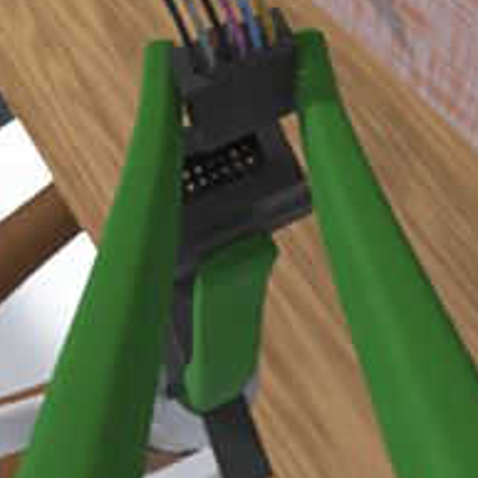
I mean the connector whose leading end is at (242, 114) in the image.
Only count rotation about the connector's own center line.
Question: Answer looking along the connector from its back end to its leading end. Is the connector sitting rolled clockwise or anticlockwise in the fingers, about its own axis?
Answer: anticlockwise
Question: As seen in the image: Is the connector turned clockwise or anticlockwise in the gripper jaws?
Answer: anticlockwise
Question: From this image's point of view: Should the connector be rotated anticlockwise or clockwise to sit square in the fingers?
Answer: clockwise
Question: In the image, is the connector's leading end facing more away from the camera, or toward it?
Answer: away
